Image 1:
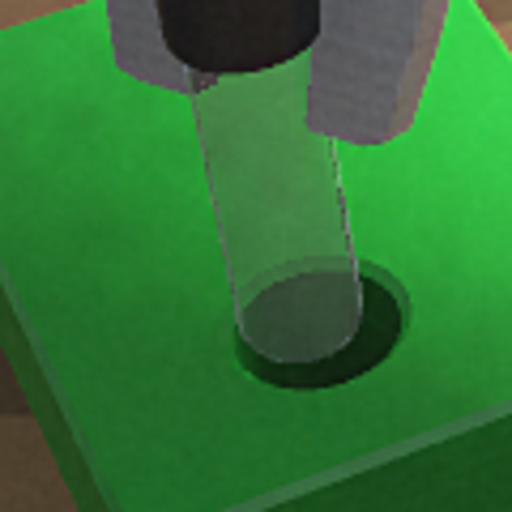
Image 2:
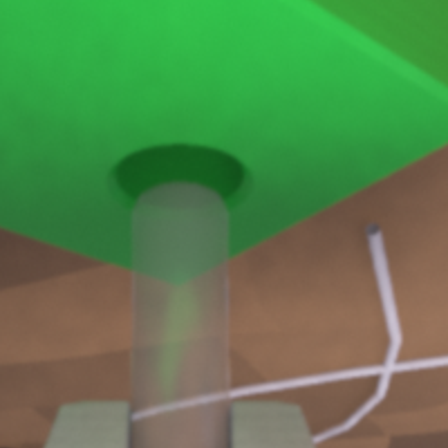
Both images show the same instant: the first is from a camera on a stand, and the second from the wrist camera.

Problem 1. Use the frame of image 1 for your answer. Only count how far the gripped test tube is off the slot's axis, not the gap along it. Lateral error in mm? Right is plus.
-1 mm
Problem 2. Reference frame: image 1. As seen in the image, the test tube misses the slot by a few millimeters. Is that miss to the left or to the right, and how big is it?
To the left, 1 mm
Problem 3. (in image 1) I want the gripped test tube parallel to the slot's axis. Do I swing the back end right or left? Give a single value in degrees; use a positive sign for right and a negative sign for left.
0
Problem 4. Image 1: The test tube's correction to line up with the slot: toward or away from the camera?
Away
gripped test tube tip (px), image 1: (302, 323)
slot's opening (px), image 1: (315, 320)
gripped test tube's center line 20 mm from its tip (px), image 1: (265, 130)
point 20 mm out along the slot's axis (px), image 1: (279, 129)
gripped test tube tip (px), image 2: (180, 204)
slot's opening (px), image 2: (179, 184)
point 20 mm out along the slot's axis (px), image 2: (179, 372)
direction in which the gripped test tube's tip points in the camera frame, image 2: [0.00, -0.97, 0.26]
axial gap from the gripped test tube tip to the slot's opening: 1 mm
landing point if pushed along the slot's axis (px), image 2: (180, 193)
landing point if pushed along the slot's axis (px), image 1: (305, 334)
